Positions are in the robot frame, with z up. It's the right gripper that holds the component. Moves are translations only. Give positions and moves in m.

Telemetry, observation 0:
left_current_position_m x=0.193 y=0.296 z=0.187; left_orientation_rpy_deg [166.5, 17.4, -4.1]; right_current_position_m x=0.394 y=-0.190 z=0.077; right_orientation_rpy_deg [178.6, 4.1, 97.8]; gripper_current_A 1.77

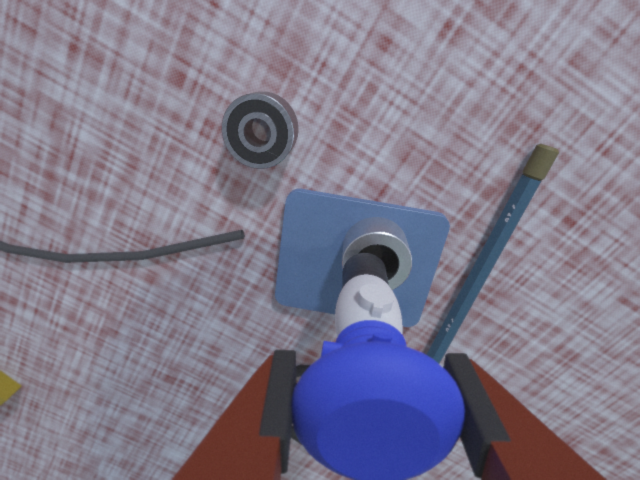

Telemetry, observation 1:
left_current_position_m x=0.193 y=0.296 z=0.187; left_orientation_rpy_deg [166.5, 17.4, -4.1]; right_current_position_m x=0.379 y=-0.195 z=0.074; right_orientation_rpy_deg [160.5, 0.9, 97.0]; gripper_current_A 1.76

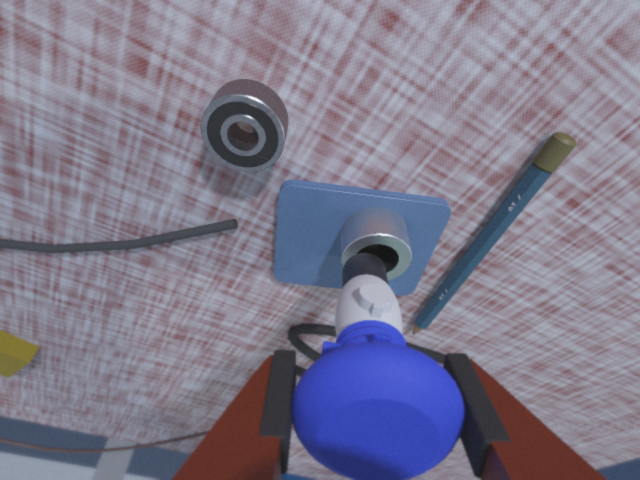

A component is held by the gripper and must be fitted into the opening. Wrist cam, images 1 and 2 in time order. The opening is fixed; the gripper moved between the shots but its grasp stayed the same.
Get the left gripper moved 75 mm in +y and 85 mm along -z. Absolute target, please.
x=0.193 y=0.371 z=0.102
